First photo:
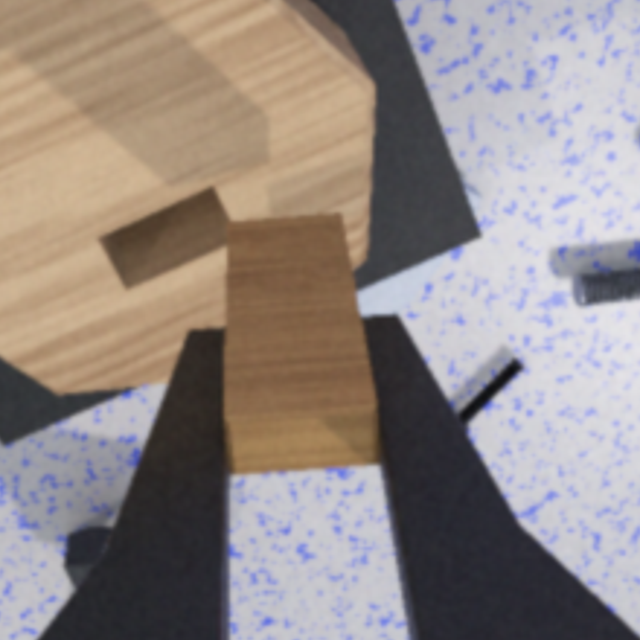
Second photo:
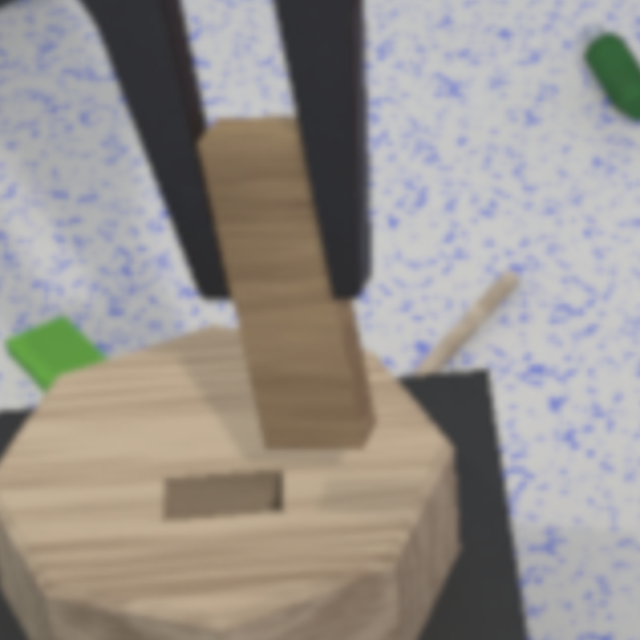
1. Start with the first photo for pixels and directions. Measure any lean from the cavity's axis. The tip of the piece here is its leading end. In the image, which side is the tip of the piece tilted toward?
Right
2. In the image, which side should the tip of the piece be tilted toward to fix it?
Left
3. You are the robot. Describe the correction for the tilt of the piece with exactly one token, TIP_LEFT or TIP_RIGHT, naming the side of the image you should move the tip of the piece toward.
TIP_LEFT
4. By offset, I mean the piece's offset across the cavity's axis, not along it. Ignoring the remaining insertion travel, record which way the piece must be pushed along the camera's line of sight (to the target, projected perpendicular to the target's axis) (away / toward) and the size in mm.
Away, 1 mm
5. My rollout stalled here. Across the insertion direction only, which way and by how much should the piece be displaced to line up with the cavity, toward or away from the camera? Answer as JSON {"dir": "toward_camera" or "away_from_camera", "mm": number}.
{"dir": "away_from_camera", "mm": 1}
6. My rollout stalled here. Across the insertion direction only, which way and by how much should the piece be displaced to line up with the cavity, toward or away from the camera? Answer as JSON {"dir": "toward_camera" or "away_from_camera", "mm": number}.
{"dir": "away_from_camera", "mm": 1}
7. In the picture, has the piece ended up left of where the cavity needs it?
No
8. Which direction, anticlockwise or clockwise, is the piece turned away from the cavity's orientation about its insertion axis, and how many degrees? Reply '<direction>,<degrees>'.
clockwise,18
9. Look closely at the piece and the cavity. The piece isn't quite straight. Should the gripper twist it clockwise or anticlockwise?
anticlockwise
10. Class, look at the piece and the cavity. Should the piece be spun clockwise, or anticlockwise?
anticlockwise
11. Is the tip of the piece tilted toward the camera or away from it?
away
